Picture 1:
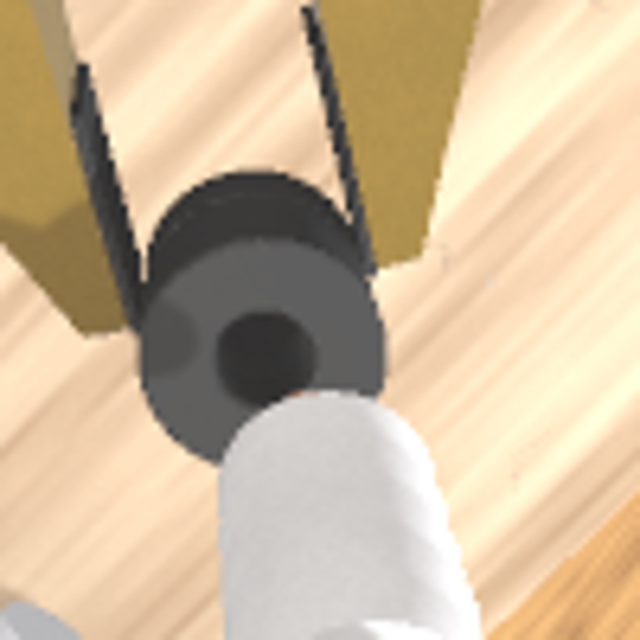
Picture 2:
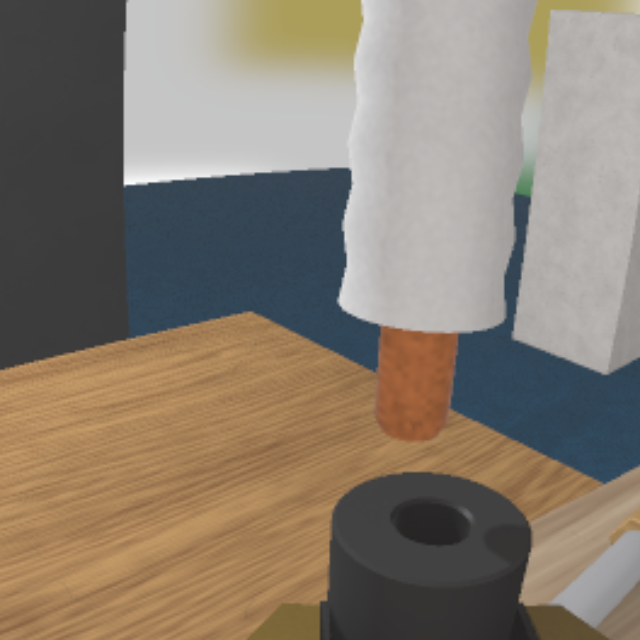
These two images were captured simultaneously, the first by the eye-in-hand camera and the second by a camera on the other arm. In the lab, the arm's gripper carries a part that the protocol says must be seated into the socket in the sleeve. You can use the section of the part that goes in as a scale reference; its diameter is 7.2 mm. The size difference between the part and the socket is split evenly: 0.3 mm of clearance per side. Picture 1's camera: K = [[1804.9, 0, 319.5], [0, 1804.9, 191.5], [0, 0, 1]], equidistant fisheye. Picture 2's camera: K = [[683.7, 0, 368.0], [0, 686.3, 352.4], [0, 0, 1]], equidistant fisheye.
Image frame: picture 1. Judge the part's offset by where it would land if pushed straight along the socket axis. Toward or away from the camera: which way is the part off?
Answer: Away from the camera
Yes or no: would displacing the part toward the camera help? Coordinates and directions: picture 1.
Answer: Yes
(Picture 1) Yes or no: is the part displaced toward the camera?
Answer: No
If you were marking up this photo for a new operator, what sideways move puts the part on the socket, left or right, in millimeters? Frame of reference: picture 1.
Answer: Left, 3.2 mm
